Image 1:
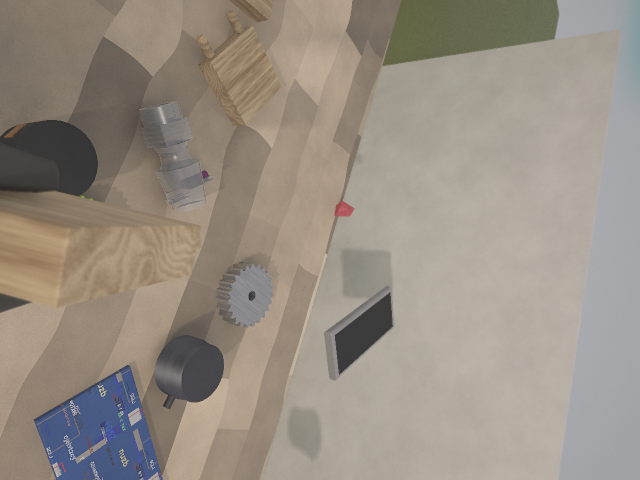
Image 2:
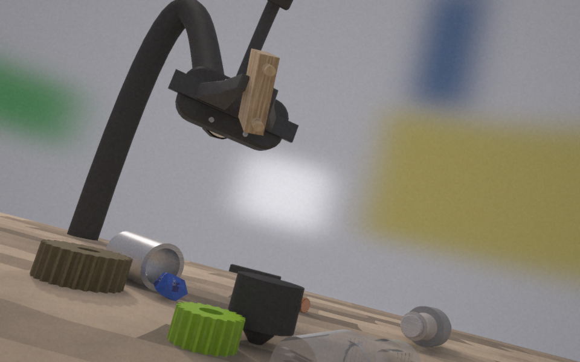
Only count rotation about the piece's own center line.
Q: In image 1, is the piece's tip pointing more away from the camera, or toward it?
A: away

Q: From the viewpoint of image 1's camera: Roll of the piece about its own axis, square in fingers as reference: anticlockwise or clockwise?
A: clockwise

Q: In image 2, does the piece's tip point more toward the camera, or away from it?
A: toward
